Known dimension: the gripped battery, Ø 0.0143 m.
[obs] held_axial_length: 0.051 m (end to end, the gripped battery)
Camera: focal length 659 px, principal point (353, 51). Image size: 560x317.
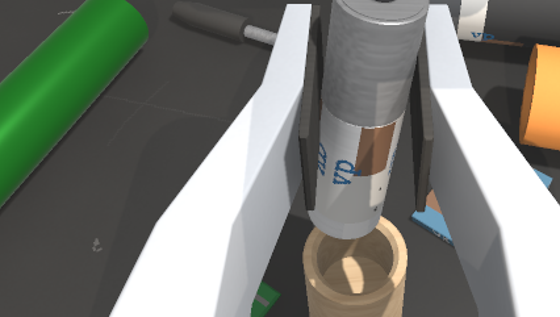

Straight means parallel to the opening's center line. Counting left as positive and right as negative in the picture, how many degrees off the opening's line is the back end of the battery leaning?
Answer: -7°
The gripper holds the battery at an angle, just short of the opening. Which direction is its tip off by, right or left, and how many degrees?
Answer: Left, 7 degrees
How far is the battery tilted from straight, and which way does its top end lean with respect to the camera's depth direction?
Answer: 6 degrees, top end away from the camera
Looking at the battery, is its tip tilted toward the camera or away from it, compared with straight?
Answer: toward
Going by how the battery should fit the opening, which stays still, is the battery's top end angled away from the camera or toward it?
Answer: The top end is angled 6 degrees away from the camera.
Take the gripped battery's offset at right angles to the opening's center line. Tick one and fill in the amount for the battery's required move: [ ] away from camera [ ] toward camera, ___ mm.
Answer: Toward camera, 5.2 mm
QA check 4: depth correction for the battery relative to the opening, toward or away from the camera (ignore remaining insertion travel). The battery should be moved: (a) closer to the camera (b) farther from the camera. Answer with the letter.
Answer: a
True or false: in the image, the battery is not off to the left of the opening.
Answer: False
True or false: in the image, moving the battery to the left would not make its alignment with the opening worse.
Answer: False
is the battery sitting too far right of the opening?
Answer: no
